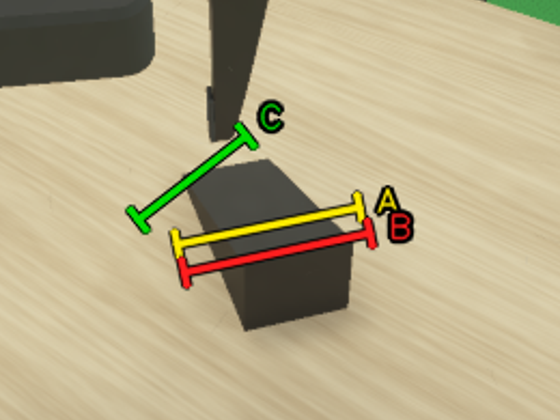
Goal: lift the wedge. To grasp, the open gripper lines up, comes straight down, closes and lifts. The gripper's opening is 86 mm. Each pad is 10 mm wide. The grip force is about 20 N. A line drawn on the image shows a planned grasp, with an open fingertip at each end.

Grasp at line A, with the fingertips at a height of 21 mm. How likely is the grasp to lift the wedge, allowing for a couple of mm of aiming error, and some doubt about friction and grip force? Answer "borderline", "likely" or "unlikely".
likely
